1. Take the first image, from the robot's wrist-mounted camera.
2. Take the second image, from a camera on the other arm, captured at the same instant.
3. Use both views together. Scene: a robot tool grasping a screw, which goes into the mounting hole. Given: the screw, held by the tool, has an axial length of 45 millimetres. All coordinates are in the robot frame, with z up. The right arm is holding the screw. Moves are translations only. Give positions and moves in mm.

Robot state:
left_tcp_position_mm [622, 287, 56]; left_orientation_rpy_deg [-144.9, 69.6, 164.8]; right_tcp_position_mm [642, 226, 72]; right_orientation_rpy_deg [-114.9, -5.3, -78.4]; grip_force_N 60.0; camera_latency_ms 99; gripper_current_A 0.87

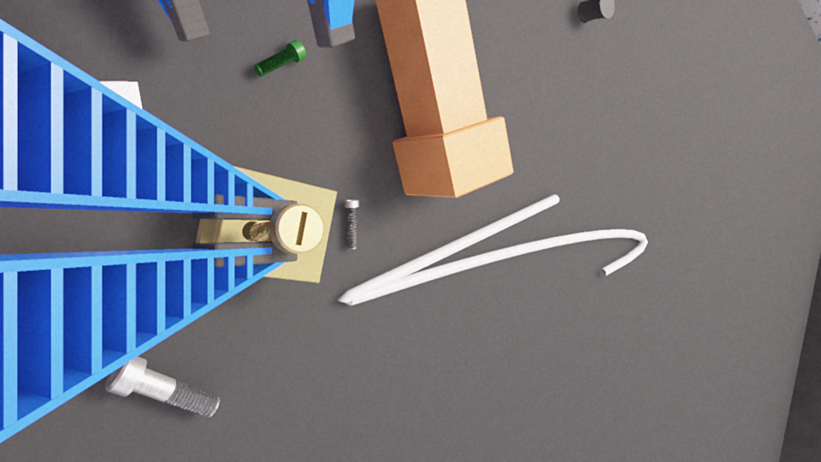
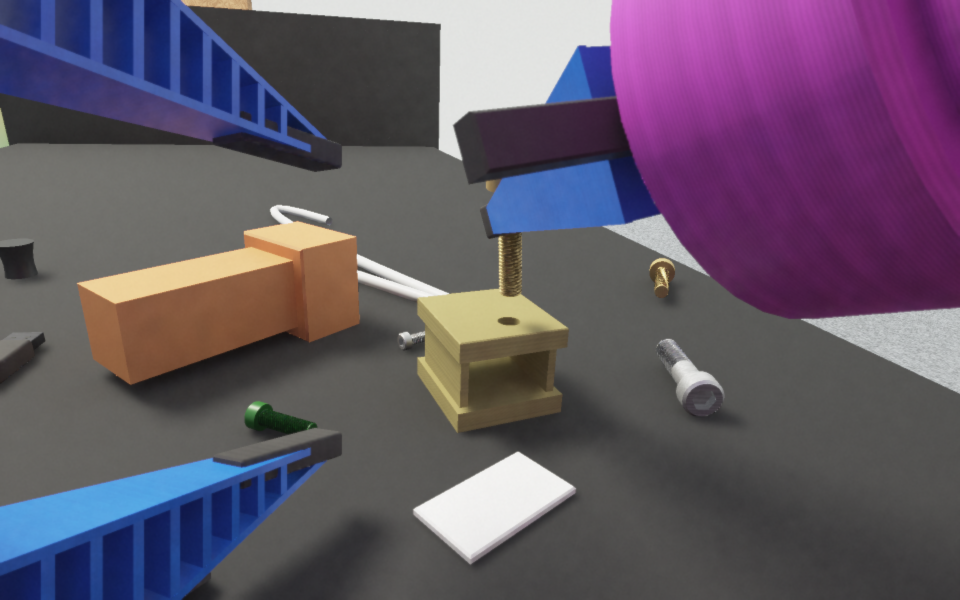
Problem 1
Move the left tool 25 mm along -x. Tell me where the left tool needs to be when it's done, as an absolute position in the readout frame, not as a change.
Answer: [597, 287, 56]
